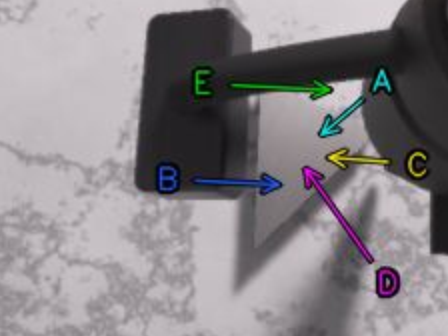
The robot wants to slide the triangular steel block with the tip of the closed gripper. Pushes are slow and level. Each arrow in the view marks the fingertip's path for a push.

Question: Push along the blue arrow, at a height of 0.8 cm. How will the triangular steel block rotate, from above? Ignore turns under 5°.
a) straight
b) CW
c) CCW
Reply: c
